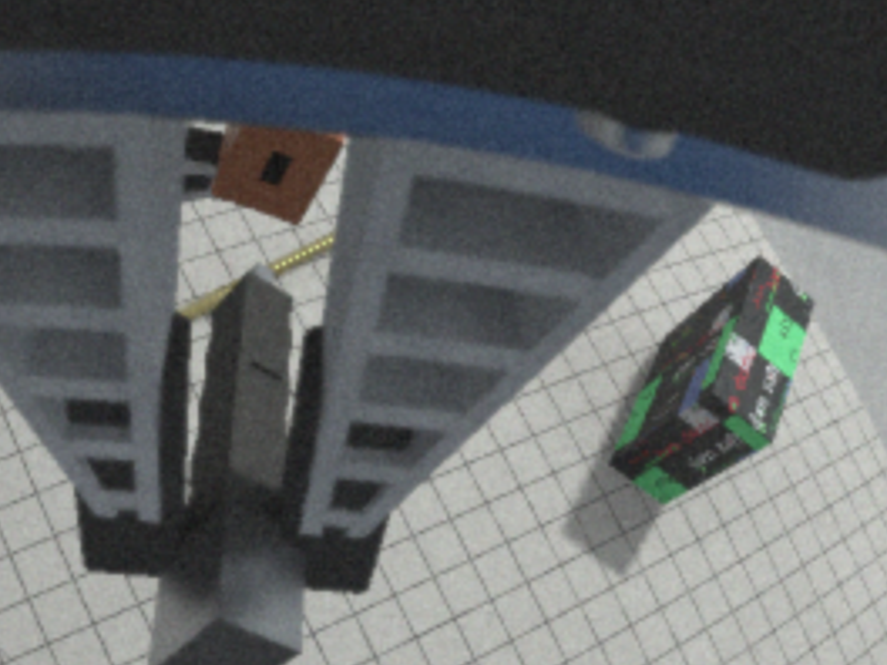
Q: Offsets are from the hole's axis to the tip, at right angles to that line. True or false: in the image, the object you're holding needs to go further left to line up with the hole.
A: False
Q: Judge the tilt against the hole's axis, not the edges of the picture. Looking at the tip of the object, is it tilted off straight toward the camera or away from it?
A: Away
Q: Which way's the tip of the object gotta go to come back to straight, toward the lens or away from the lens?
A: Toward
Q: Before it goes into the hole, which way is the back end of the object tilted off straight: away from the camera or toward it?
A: The back end is tilted 5° toward the camera.
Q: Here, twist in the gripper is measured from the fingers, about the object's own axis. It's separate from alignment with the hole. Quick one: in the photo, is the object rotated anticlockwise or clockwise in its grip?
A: It's rotated clockwise in its grip.
